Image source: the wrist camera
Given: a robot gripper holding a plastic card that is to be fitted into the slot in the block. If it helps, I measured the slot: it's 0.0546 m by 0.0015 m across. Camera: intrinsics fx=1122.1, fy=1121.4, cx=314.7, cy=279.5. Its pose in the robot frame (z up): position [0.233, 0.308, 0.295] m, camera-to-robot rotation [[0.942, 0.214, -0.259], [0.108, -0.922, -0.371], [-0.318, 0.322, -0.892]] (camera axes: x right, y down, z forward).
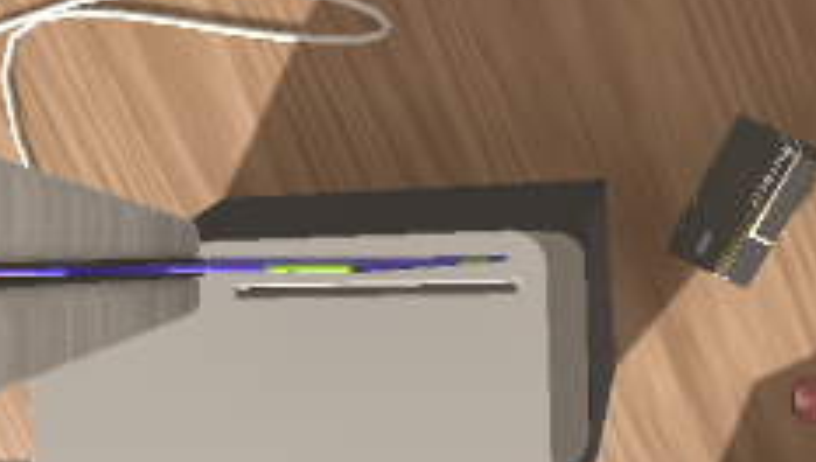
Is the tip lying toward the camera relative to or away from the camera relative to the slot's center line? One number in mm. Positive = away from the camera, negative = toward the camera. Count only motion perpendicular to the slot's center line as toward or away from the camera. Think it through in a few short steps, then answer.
Tip at (357, 259), slot at (370, 289)
Gap along the axis ≈ 9.0 mm
Pushed straight in, it lands at (371, 258)
Its miss has a component of 4.1 px toward the camera
Scale that way ≈ 5.11 px/mm
Offset = 4.1 / 5.11 = 0.8 mm
=> -0.8
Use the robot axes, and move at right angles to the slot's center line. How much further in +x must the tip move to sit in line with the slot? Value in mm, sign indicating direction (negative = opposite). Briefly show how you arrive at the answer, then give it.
Move down in the image ≈ 5.7 mm, along [0.29, -0.91, 0.29]
Move away from the camera ≈ 0.8 mm, along [-0.95, -0.30, 0.02]
x: 5.7 × 0.29 + 0.8 × -0.95 = 0.9 mm
=> 0.9
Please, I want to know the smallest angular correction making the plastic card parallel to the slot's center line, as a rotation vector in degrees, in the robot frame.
[0, 0, 0]
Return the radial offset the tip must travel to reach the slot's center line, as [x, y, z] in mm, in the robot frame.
[0.9, -5.4, 1.7]
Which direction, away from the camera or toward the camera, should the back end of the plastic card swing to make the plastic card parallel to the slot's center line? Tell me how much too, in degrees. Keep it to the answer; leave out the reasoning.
0 deg
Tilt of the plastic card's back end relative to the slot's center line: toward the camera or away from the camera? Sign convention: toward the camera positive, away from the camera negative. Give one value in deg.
0
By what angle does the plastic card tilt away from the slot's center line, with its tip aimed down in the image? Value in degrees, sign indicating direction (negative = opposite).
0
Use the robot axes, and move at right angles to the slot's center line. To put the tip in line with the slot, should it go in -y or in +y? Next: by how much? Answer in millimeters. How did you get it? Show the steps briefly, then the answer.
Move down in the image ≈ 5.7 mm, along [0.29, -0.91, 0.29]
Move away from the camera ≈ 0.8 mm, along [-0.95, -0.30, 0.02]
y: 5.7 × -0.91 + 0.8 × -0.3 = -5.4 mm
=> -y, 5.4 mm
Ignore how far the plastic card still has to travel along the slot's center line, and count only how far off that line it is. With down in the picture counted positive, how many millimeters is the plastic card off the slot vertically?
-5.7 mm
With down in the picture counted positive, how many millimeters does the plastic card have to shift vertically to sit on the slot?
5.7 mm
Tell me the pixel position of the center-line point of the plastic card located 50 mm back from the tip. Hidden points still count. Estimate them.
(245, 264)
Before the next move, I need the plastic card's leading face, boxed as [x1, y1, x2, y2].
[226, 255, 499, 262]
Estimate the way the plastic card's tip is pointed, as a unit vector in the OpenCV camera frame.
[0.34, -0.03, 0.94]
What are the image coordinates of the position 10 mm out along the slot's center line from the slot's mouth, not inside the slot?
(353, 291)
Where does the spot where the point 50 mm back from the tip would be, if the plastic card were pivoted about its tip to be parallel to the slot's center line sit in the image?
(245, 264)
